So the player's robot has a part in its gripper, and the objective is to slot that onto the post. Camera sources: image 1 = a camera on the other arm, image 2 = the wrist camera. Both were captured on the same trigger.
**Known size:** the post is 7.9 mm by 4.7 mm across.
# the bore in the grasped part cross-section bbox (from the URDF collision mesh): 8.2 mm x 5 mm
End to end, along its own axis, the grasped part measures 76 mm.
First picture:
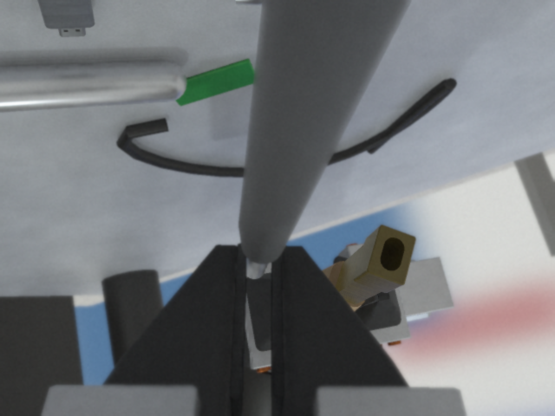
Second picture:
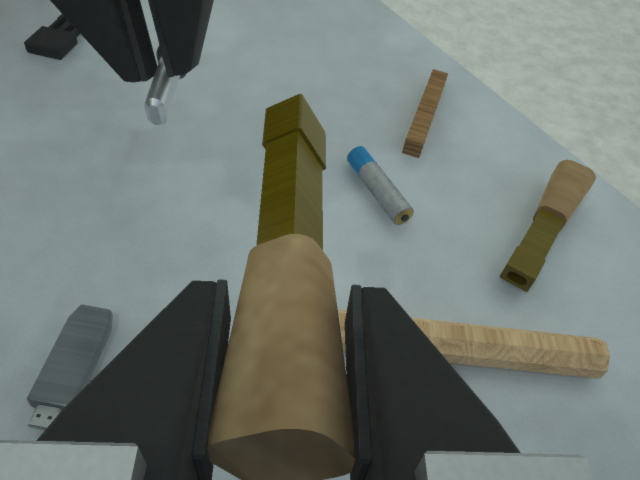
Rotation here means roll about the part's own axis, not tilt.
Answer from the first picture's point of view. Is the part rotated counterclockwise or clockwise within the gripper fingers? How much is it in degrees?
30.2 degrees clockwise

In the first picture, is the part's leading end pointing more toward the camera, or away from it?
Toward

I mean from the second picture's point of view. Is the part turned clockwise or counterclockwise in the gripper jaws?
Counterclockwise

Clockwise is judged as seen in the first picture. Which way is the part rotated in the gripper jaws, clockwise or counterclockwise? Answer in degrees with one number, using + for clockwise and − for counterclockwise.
30.2

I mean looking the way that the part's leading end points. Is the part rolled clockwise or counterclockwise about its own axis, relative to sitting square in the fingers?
Counterclockwise
